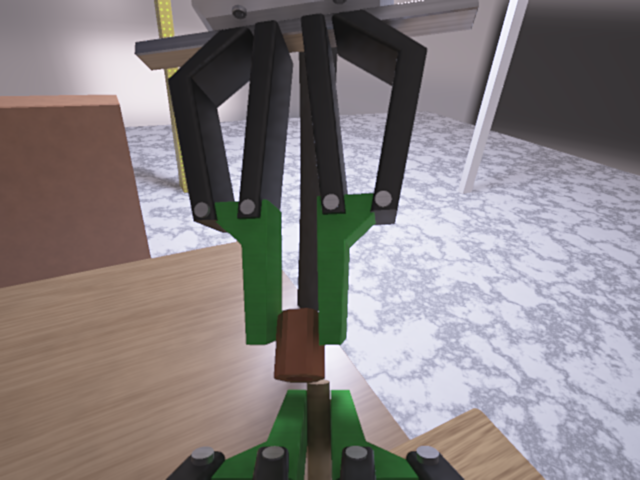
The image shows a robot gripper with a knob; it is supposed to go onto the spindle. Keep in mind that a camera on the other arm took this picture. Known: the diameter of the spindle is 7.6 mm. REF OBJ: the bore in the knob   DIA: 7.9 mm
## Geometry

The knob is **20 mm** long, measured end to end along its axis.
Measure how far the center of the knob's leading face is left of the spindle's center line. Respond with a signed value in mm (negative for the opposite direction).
6

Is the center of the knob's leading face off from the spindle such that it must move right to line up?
yes

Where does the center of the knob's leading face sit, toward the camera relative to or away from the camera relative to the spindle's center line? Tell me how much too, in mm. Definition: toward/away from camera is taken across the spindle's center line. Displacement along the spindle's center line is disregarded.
toward, 10 mm

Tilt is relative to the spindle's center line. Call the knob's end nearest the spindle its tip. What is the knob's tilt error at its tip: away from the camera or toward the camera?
The tip is off by 21.3° toward the camera.

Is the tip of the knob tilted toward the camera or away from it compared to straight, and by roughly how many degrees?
Toward the camera, 21.3°

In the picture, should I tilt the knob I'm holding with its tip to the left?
No

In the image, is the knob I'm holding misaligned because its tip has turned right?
No

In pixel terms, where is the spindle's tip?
(318, 381)

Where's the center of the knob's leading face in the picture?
(299, 379)

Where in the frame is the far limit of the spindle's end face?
(317, 378)

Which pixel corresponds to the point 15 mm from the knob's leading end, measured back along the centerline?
(300, 329)

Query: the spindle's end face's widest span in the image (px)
23 px

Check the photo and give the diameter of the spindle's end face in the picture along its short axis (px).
5 px

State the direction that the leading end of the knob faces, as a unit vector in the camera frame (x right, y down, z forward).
[0.00, 0.86, -0.50]

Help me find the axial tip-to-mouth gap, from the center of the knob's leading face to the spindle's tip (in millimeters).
3 mm

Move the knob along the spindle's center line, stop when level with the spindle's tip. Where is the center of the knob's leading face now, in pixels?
(299, 389)
